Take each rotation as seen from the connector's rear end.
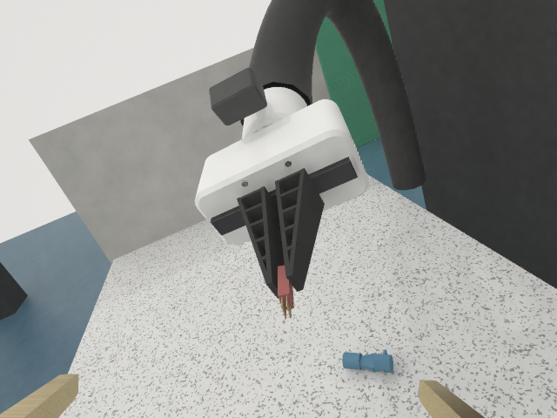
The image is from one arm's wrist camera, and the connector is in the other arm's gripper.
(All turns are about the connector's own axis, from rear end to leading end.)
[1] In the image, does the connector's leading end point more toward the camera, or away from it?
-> toward

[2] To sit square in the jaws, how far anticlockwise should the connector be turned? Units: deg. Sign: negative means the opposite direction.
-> -14

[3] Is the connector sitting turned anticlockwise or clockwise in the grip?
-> anticlockwise
